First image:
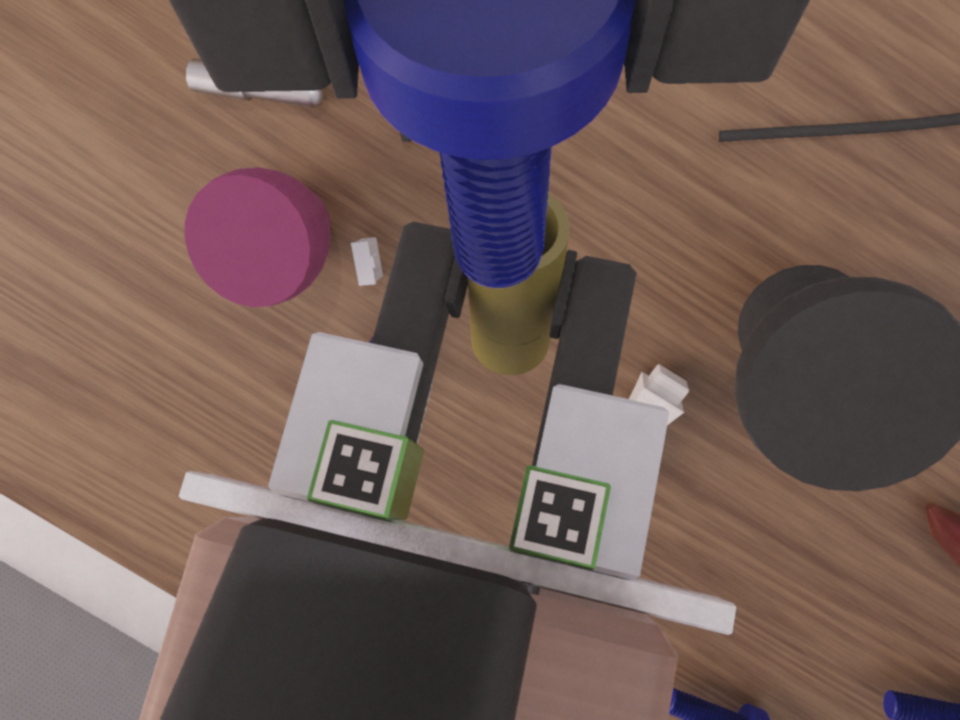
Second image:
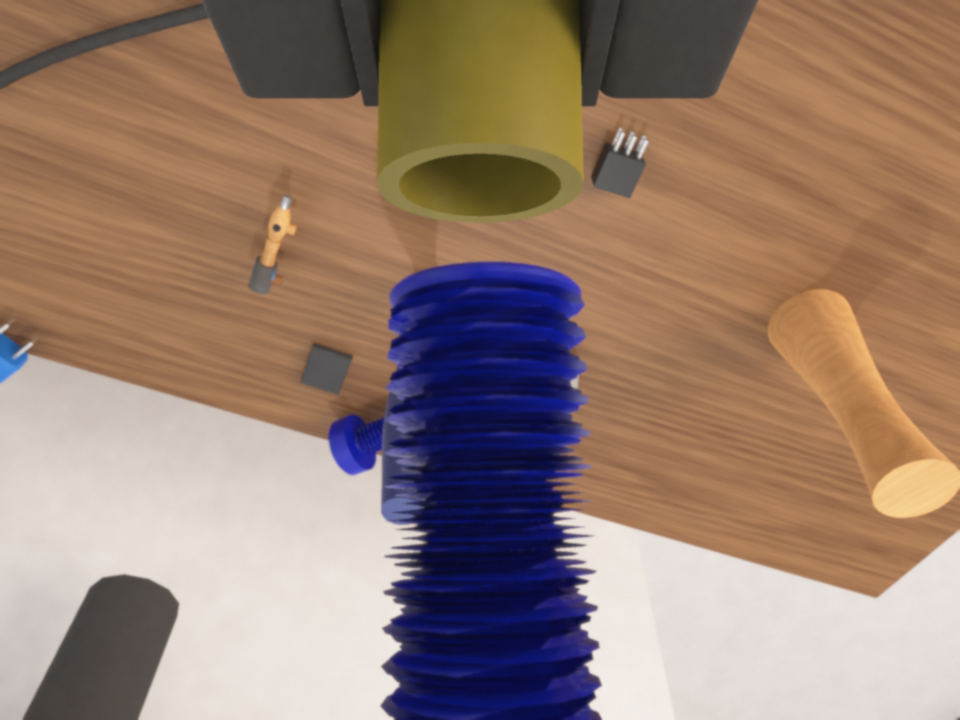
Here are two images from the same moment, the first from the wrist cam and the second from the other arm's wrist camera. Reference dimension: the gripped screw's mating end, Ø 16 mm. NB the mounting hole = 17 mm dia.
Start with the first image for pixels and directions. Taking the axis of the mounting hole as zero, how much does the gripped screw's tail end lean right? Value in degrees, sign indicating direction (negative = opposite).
-1
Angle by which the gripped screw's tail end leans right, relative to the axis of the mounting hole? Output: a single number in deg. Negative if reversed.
-1
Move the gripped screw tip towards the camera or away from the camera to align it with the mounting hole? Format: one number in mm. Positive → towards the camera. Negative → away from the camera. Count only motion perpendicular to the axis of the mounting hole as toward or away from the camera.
-15.1
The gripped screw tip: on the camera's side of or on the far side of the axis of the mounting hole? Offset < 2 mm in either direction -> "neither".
Camera's side
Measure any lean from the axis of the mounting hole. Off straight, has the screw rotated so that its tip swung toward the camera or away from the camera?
Away from the camera
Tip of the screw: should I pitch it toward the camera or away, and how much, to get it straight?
Toward, 3°
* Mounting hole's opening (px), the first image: [517, 227]
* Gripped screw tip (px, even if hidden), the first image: [498, 250]
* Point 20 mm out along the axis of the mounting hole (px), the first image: [520, 164]
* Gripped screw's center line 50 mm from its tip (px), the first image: [491, 35]
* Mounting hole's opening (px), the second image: [479, 188]
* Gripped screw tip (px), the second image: [485, 292]
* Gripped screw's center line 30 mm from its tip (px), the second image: [491, 690]
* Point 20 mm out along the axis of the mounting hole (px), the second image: [479, 377]
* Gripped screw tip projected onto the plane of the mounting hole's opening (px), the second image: [485, 118]
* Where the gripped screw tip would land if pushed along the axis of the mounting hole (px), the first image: [498, 290]
